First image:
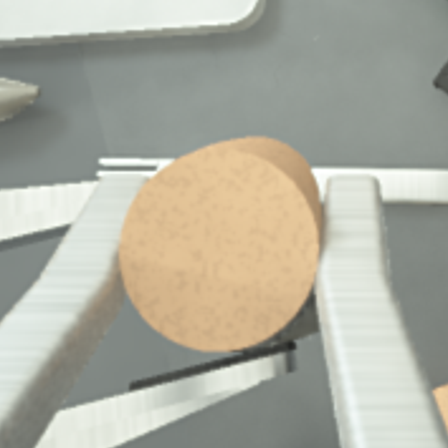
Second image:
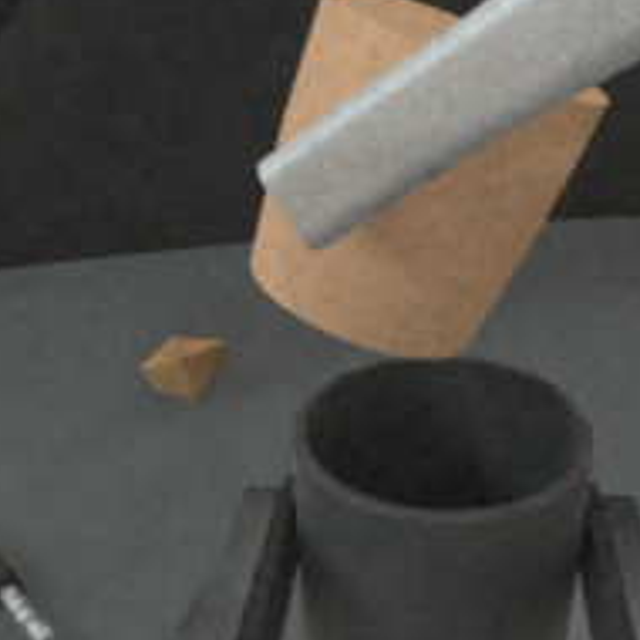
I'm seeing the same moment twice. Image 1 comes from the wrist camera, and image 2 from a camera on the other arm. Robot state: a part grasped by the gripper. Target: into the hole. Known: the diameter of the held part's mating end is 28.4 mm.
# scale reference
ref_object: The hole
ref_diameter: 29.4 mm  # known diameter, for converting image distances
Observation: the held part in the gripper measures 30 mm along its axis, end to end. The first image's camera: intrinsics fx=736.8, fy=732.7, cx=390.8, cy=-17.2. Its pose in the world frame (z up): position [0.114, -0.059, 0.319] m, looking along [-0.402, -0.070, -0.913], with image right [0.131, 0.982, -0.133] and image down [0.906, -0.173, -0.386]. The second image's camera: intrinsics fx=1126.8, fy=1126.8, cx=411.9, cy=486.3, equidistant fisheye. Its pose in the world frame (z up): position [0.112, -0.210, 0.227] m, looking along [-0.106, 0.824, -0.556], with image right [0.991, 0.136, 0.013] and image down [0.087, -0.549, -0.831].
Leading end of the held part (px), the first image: (255, 202)
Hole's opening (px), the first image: (242, 264)
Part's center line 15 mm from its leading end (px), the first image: (238, 223)
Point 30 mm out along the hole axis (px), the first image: (176, 260)
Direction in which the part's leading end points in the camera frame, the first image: [0.00, 0.06, 1.00]
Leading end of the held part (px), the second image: (362, 295)
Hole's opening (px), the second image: (443, 426)
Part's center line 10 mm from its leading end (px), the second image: (395, 213)
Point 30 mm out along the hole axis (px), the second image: (453, 156)
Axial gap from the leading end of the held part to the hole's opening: 11.0 mm
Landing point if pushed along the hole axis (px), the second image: (362, 384)
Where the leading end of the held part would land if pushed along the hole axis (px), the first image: (273, 207)

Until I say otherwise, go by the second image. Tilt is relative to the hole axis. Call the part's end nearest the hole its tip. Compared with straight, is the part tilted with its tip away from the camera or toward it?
It's tilted with its tip toward the camera.

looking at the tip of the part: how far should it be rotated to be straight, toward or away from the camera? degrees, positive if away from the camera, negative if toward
+4°

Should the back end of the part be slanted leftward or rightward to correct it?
It should be slanted leftward.

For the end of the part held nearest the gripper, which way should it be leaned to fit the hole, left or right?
left

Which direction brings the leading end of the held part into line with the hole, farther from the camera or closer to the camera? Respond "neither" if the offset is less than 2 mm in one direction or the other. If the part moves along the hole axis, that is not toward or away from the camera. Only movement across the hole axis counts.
Closer

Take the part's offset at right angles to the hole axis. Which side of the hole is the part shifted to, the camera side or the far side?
The far side, 8.6 mm.

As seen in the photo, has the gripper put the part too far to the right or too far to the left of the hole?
It has put it too far to the left.
